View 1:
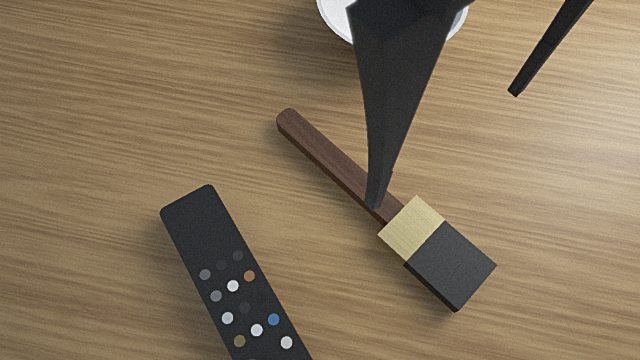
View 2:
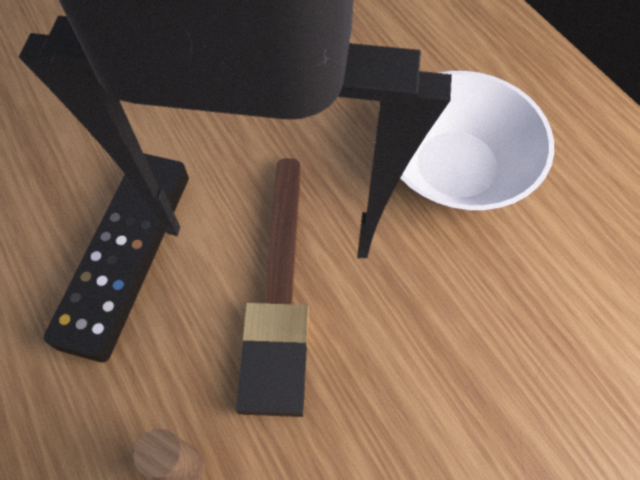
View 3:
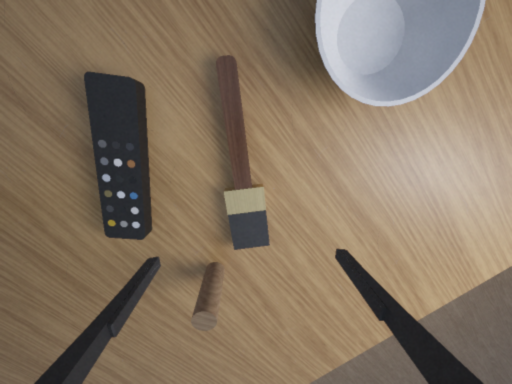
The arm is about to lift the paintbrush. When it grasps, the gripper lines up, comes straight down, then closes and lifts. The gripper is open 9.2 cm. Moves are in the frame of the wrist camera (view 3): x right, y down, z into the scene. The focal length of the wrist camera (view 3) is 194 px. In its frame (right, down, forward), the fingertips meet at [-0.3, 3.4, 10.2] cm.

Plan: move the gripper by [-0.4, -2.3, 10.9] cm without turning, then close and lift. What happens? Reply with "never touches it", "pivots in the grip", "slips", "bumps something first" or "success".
success

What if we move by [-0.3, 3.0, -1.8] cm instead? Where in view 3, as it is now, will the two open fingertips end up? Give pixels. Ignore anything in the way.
[133, 345] and [344, 331]

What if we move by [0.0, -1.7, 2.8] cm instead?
[181, 219] and [318, 214]
